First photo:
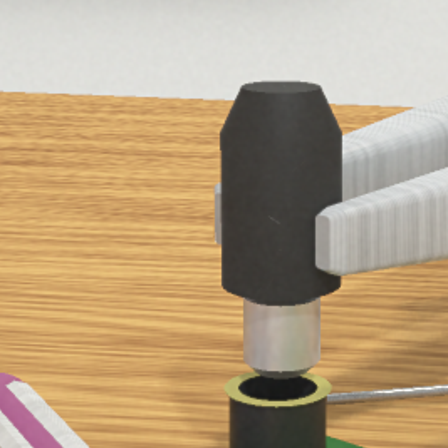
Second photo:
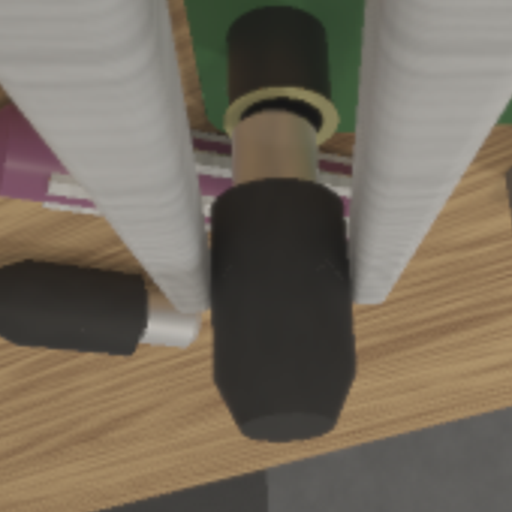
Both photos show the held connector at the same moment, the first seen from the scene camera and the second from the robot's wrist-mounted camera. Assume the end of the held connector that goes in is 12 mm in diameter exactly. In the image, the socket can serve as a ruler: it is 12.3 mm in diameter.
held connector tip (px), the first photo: (281, 369)
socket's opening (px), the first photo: (278, 387)
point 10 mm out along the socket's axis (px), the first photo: (278, 326)
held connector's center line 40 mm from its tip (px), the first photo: (281, 118)
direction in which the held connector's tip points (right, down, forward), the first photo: [-0.01, 0.98, 0.22]
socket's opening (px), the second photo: (281, 121)
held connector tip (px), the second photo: (273, 126)
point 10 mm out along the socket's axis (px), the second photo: (284, 180)
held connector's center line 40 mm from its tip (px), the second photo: (286, 391)
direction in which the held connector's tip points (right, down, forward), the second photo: [-0.09, -0.91, 0.40]
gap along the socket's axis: 2.2 mm
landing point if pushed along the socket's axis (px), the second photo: (272, 113)
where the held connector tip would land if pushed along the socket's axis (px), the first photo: (281, 382)
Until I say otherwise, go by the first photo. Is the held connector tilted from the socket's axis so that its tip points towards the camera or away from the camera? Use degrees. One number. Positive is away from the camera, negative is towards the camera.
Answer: 0.5
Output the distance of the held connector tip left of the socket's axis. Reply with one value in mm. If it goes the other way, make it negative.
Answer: -0.6
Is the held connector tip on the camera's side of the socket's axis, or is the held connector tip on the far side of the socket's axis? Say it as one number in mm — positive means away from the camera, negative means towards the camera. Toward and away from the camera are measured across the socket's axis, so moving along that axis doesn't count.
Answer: 2.3
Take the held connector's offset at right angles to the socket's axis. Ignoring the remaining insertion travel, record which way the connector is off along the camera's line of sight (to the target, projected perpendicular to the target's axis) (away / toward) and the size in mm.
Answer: Away, 2.3 mm
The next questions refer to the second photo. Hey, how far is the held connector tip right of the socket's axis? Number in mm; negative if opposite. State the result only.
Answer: -1.2
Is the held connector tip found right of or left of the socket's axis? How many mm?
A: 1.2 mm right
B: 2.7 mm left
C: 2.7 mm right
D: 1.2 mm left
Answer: D
